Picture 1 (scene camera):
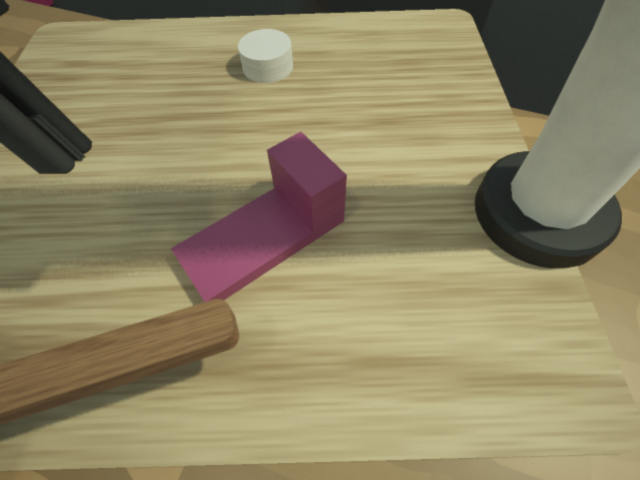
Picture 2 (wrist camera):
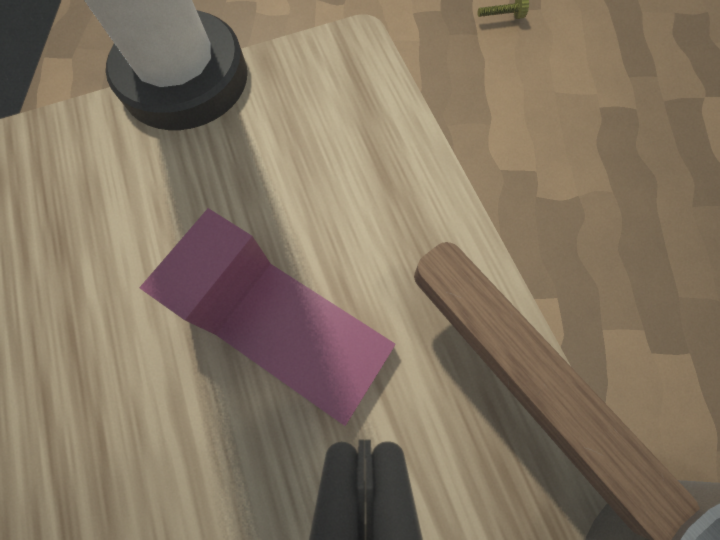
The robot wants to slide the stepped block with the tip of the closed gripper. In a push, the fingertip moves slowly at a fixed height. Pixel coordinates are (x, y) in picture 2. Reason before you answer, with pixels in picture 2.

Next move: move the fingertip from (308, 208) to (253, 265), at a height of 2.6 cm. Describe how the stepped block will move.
Center of mass: (255, 305)
Looking along the push, its line passes 1.3 cm right of the center of mass.
Pushing on the right turns it counterclockwise.
Answer: It slides, and turns counterclockwise by about 15° (seen from above).
